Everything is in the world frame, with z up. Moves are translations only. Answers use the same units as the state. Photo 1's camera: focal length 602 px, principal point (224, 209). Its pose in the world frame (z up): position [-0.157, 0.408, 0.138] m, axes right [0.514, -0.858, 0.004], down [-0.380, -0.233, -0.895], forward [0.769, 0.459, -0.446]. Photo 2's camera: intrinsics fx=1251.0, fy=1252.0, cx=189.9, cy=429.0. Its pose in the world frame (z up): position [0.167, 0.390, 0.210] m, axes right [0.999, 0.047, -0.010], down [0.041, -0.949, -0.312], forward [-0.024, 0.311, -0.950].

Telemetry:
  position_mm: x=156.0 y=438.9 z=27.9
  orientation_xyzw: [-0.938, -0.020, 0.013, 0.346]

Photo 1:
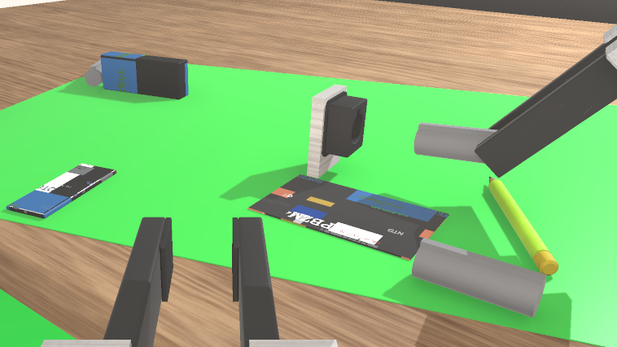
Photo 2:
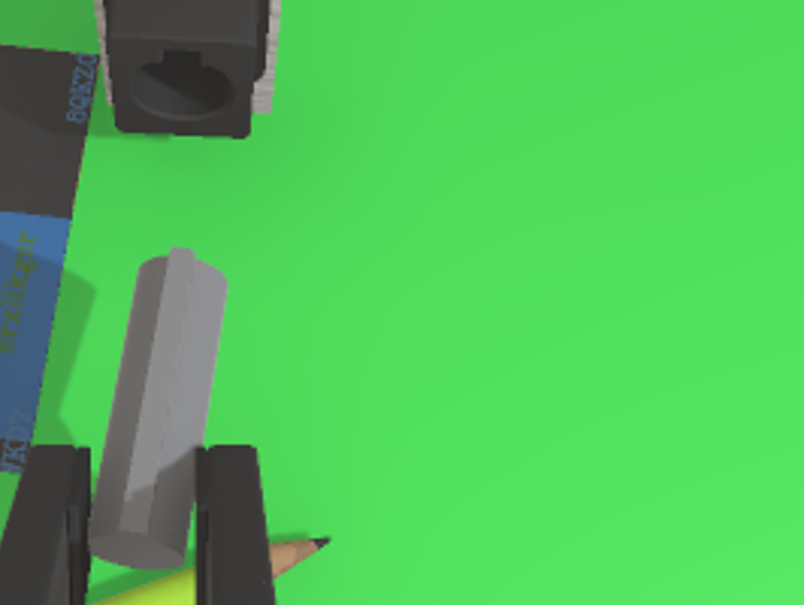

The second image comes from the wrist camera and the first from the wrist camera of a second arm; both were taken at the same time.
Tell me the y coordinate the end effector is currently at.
438.9 mm
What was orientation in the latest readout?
[-0.938, -0.020, 0.013, 0.346]
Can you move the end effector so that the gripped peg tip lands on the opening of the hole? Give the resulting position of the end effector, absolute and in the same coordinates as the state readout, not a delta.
x=154.2 y=472.9 z=29.5
